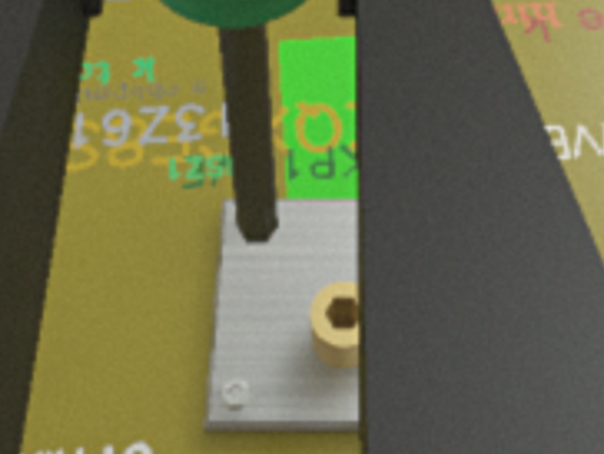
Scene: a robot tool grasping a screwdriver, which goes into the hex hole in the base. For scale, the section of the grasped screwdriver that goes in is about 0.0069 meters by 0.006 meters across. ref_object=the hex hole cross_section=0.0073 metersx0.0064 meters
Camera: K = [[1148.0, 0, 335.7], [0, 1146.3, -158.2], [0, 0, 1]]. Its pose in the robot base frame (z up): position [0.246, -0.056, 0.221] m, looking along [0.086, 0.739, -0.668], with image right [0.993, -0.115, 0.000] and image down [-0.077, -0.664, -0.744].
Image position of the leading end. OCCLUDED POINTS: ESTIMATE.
x=257, y=228

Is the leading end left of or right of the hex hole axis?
left

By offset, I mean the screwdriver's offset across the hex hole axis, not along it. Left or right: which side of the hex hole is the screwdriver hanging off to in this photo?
left

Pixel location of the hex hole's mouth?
x=343, y=312

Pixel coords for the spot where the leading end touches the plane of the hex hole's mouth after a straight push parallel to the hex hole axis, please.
x=265, y=318

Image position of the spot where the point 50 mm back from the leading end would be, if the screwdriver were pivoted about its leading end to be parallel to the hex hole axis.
x=241, y=40

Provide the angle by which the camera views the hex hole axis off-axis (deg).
26°

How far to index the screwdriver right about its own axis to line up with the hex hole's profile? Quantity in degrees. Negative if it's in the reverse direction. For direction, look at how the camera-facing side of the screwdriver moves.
0

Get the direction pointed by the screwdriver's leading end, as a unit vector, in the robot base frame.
[-0.01, -0.05, -1.00]

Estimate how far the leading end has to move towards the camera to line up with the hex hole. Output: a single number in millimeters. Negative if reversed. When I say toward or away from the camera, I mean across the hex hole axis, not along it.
-0.3

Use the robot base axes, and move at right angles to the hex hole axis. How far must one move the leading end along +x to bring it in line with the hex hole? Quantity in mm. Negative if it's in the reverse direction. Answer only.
14.5

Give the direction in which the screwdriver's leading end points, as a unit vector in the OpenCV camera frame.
[0.00, 0.78, 0.63]

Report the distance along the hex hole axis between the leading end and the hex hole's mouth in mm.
32.3 mm

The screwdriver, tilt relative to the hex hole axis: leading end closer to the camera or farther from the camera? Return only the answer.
closer

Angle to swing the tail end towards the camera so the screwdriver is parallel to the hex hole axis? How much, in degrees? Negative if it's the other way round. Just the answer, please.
3

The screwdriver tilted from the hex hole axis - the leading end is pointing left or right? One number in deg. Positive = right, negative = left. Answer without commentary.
0

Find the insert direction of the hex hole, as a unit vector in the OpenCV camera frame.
[0.00, 0.74, 0.67]
